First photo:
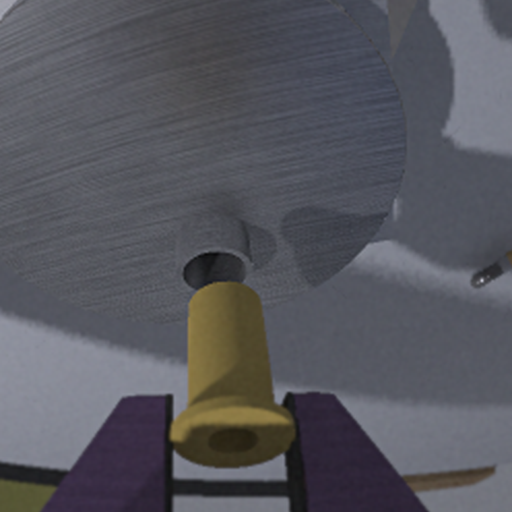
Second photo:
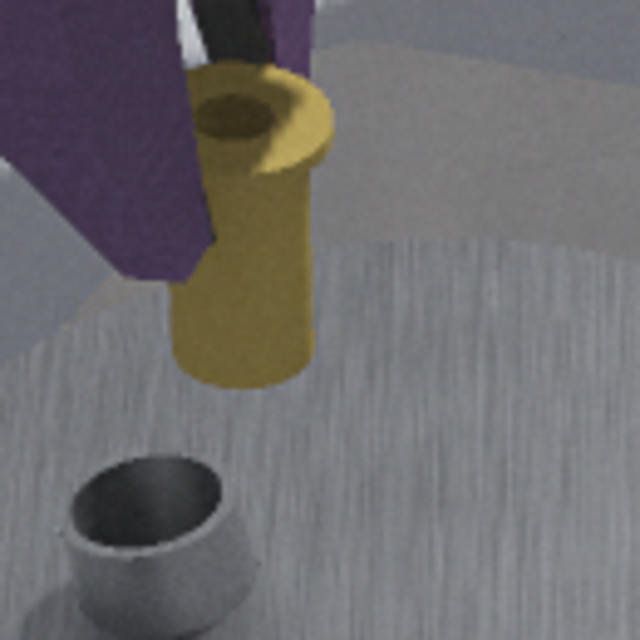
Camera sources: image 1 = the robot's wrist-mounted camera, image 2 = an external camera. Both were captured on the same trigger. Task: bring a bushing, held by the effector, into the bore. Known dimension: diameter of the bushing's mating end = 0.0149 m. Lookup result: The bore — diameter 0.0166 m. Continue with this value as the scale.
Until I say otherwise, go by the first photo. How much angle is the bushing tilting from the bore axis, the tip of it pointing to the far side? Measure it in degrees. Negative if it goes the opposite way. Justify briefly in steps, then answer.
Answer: If it were straight, the bushing would be seen about 54° from end-on
It's seen about 45° from end-on
Its back end leans 54 - 45 = 9° to the near side, so its tip points to the far side
Answer: 9

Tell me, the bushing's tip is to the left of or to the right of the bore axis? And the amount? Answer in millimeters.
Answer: 1.7 mm right

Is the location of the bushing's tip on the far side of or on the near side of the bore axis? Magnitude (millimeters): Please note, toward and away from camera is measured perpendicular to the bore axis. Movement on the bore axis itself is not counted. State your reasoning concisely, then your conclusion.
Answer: The first photo: tip at (225,309), bore at (215,273)
The second photo: tip at (243,347), bore at (146,501)
Let g be the gap along the axis, d the offset away from the first photo's camera, and s the offset to the right in the first photo
s ≈ 1.7 mm
In the first photo it looks 7.3 mm out along the axis: 0.77 g + 0.64 d - 0.01 s = 7.3
In the second photo it looks 13.9 mm across the axis (right is positive): -0.92 d - 0.39 s = 13.9
Solving: g = 22.7 mm, d = -15.8 mm
Answer: 15.8 mm to the near side
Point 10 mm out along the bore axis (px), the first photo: (217,304)
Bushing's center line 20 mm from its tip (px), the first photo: (230,390)
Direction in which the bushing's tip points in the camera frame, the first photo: [0.03, -0.68, 0.73]
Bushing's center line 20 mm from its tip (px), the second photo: (237,196)
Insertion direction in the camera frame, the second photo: [0.03, 0.75, 0.66]
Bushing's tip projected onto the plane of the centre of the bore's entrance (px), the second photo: (284,512)
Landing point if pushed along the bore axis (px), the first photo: (218,229)

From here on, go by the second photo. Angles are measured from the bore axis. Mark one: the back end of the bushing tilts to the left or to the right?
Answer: right

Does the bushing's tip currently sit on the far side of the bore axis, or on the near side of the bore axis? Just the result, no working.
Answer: Near side

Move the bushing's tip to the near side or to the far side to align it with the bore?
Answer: Far side
